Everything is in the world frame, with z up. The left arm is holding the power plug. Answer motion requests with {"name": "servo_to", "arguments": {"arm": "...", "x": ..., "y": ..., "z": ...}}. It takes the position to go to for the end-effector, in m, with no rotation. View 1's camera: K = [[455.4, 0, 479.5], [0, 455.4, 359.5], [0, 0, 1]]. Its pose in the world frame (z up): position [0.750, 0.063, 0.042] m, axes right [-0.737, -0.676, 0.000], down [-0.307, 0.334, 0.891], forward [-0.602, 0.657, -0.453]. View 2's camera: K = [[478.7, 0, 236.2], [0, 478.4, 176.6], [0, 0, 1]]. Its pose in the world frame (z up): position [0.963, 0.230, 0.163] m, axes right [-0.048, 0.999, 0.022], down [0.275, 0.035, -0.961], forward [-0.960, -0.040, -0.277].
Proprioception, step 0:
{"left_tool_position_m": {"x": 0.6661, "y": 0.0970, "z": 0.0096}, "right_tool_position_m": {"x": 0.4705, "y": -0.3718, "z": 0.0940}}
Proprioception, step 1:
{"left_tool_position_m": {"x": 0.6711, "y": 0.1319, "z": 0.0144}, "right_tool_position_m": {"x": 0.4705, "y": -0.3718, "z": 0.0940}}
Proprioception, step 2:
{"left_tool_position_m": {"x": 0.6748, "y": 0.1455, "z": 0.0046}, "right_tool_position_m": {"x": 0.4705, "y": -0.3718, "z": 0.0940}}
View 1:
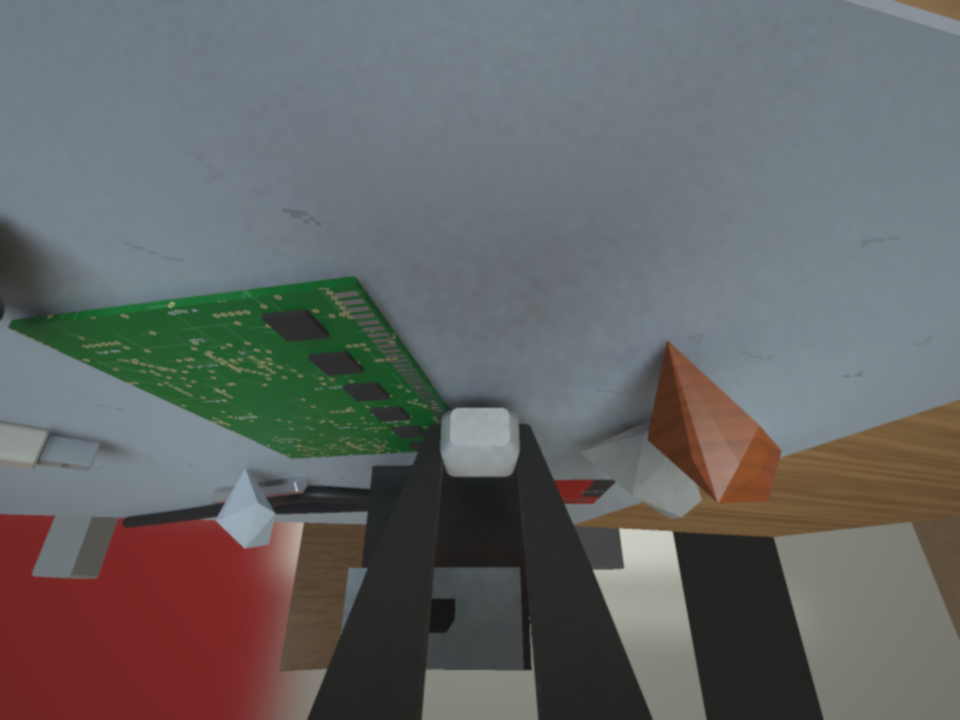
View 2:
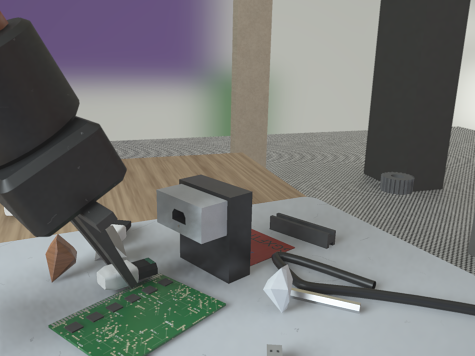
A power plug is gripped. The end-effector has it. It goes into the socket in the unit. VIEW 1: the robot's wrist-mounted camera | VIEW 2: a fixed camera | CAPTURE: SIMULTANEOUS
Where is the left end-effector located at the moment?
{"x": 0.6748, "y": 0.1455, "z": 0.0046}
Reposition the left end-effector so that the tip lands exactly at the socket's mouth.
{"name": "servo_to", "arguments": {"arm": "left", "x": 0.6767, "y": 0.1647, "z": 0.0424}}
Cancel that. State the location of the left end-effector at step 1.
{"x": 0.6711, "y": 0.1319, "z": 0.0144}
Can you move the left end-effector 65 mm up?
{"name": "servo_to", "arguments": {"arm": "left", "x": 0.6748, "y": 0.1455, "z": 0.0696}}
